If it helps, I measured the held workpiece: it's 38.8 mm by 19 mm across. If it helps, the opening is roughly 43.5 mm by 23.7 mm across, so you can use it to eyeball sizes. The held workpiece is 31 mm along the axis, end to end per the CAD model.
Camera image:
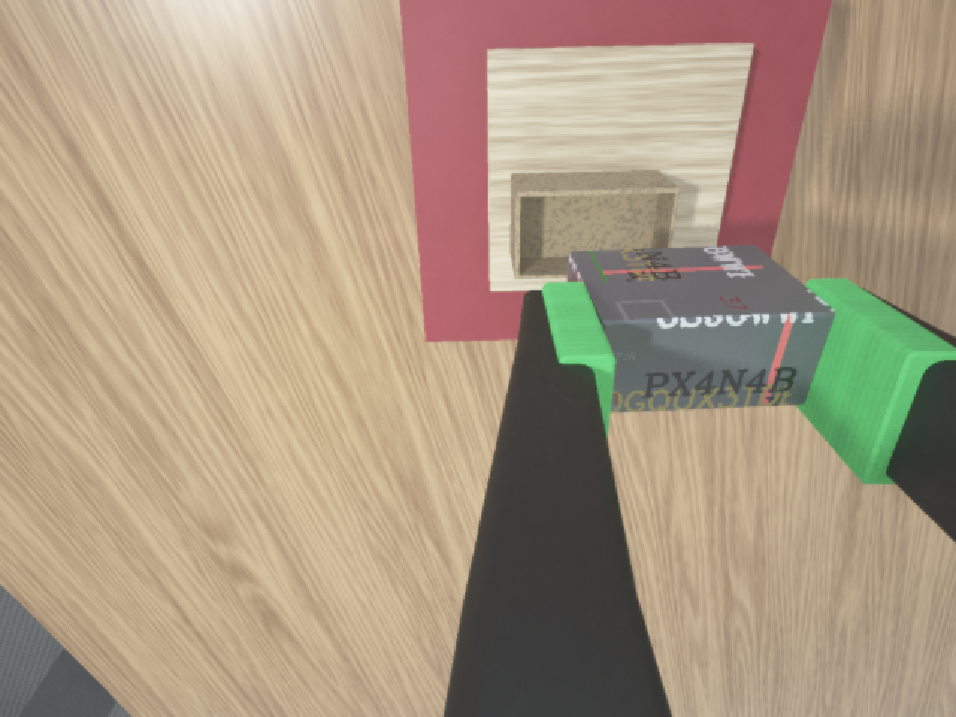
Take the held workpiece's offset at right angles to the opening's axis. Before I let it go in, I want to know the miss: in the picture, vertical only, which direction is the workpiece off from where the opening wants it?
Up
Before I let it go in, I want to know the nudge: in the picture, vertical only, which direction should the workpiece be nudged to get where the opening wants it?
Down
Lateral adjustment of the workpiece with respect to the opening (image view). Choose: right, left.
Left
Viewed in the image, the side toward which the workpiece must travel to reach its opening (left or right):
Left
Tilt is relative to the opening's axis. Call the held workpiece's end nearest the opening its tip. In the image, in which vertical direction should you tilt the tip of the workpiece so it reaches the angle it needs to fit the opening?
Down
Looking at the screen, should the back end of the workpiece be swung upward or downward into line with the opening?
upward
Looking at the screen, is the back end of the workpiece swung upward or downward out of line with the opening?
downward
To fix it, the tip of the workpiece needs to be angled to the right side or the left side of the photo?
It needs to be angled to the right side.
